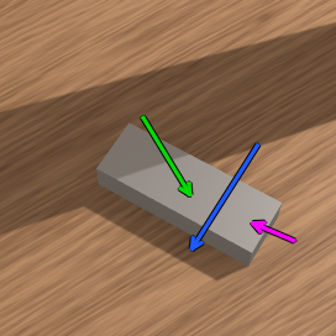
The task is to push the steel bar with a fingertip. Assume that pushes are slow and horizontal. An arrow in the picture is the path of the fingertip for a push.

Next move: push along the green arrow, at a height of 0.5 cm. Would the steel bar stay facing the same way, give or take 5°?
No.
